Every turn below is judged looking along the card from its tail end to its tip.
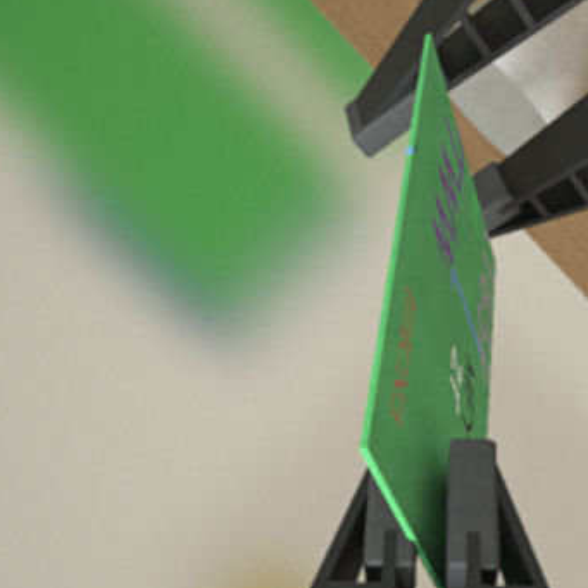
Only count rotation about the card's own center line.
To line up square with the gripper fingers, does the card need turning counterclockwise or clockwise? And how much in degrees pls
clockwise, 16 degrees
